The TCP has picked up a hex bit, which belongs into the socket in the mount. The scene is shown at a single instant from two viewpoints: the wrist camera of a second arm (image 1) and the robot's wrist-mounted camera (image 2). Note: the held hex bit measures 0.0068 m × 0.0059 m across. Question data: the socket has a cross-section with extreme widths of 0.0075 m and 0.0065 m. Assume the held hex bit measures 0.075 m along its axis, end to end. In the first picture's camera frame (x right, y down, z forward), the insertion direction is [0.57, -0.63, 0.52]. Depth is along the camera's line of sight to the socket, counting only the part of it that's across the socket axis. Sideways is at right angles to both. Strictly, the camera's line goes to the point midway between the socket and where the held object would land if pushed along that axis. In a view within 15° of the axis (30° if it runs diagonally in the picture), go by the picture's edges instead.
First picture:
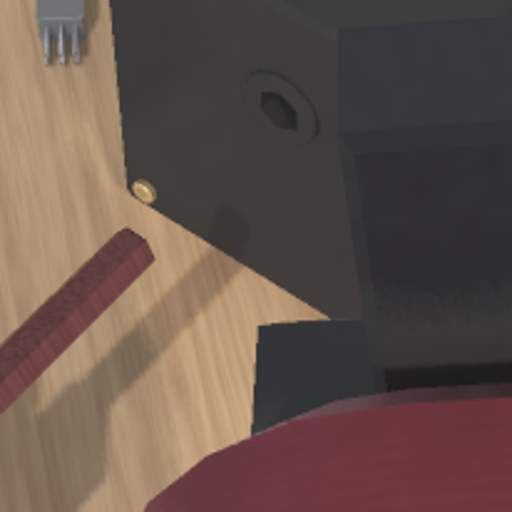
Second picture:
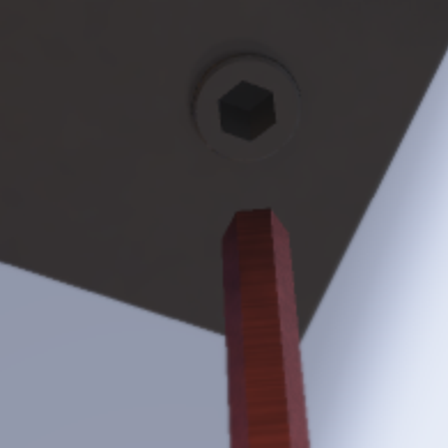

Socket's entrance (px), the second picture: (246, 111)
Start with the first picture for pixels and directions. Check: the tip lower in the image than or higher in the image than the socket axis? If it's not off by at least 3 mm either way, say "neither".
neither
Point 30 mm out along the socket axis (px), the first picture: (141, 245)
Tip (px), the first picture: (137, 245)
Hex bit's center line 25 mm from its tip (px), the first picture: (6, 373)
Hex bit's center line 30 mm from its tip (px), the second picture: (266, 405)
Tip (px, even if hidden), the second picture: (254, 234)
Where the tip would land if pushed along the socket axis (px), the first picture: (274, 110)
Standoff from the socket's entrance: 30.0 mm
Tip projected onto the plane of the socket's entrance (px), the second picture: (245, 104)
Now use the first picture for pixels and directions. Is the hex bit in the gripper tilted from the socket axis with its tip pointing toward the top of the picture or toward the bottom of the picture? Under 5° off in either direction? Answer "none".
none
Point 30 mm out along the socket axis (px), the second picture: (256, 242)
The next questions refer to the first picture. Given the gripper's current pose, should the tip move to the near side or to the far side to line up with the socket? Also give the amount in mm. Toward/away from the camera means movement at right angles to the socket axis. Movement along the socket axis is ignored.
Near side, 0.8 mm
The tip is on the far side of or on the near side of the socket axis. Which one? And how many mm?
Far side, 0.8 mm
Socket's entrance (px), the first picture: (278, 110)
